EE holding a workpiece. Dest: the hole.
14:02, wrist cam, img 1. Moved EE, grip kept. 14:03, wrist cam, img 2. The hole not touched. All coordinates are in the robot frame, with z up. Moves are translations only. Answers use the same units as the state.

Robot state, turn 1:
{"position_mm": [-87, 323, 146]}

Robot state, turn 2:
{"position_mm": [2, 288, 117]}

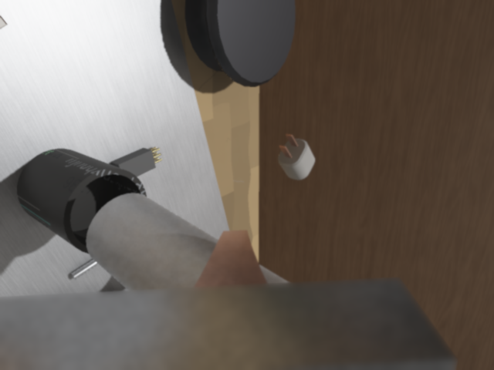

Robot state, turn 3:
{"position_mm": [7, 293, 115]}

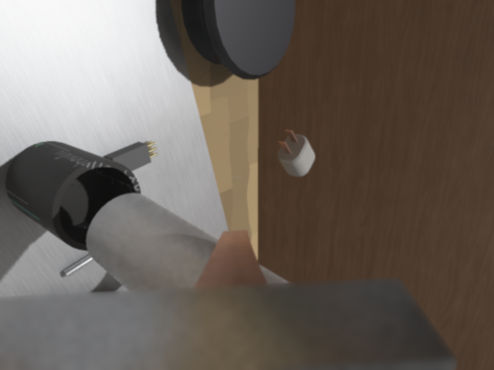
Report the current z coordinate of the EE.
115 mm
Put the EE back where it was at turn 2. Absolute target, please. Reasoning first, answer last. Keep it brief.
Now at [7, 293, 115]
Move by [-5, -5, 2]
x: 7 - 5 = 2
y: 293 - 5 = 288
z: 115 + 2 = 117
Final answer: [2, 288, 117]
